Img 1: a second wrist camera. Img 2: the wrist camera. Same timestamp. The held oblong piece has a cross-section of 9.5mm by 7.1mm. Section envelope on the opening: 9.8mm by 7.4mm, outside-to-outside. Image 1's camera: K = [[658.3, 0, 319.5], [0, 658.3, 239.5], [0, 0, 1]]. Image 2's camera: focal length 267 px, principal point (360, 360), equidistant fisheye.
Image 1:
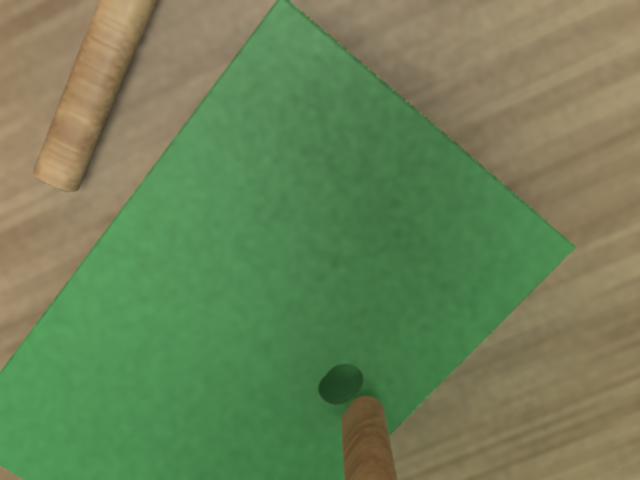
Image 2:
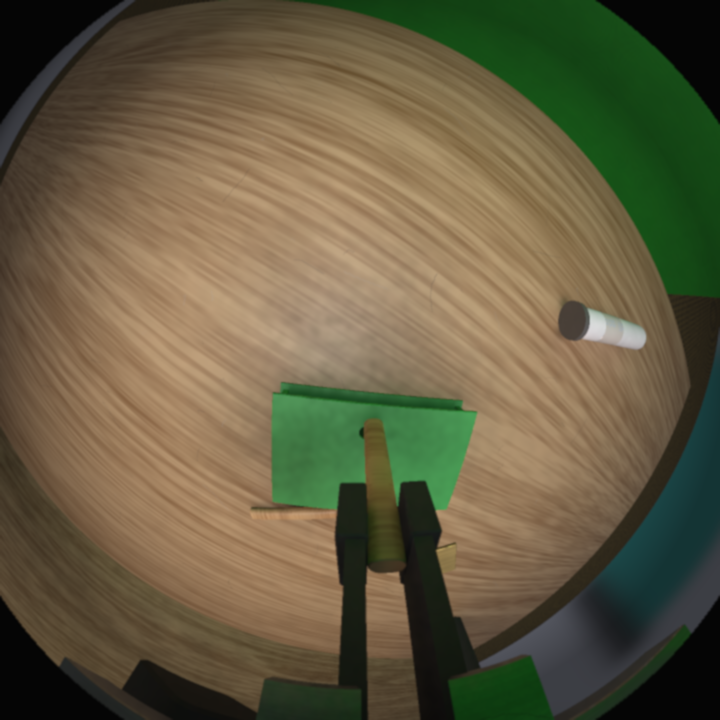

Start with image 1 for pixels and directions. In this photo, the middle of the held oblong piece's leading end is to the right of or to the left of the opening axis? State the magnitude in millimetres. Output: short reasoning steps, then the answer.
Tip at (362, 416), opening at (340, 384)
Gap along the axis ≈ 3.5 mm
Pushed straight in, it lands at (361, 406)
Its miss has a component of 18.3 px right
Scale that way ≈ 5.03 px/mm
Offset = 18.3 / 5.03 = 3.6 mm
So: 3.6 mm right
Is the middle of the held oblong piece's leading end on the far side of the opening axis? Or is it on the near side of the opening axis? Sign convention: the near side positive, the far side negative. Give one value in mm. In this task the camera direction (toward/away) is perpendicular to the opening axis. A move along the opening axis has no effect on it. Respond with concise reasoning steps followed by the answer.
Image 1: tip at (362, 416), opening at (340, 384)
Image 2: tip at (373, 424), opening at (368, 433)
Let g be the gap along the axis, d the offset away from image 1's camera, and s the offset to the right in image 1
s ≈ 3.6 mm
In image 1 it looks 6.4 mm out along the axis: 0.52 g + 0.86 d - 0.02 s = 6.4
In image 2 it looks -3.4 mm out along the axis: 0.45 g - 0.37 d - 0.81 s = -3.4
Solving: g = 3.4 mm, d = 5.5 mm
So: -5.5
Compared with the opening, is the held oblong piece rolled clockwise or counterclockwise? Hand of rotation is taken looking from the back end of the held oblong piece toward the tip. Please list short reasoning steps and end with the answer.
Across its tip, its midline runs from (347, 408) to (377, 425)
Matched to the opening, that would run from (348, 406) to (376, 427)
So it's rolled about 8° counterclockwise
So: Counterclockwise
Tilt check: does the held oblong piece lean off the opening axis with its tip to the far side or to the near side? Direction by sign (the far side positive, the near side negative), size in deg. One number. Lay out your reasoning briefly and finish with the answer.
If it were straight, the held oblong piece would be seen about 34° from end-on
It's seen about 29° from end-on
Its back end leans 34 - 29 = 5° to the near side, so its tip points to the far side
So: +5
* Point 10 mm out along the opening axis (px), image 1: (342, 413)
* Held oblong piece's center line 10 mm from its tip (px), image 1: (365, 444)
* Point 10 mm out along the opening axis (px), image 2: (370, 442)
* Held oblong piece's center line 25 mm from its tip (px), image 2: (376, 452)
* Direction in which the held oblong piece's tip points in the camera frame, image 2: [0.00, -0.23, 0.97]
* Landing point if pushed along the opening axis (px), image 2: (372, 421)
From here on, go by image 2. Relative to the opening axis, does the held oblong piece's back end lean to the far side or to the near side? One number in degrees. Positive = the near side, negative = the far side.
-2
